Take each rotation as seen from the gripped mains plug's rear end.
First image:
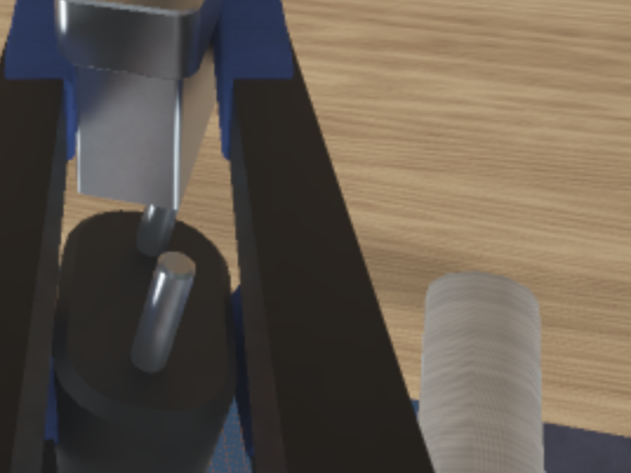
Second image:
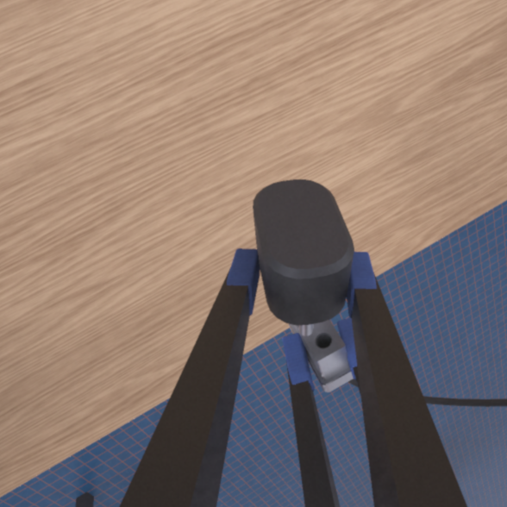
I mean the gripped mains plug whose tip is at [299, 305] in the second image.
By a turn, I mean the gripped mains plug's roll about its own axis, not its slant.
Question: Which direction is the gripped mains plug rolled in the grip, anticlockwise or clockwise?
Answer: anticlockwise
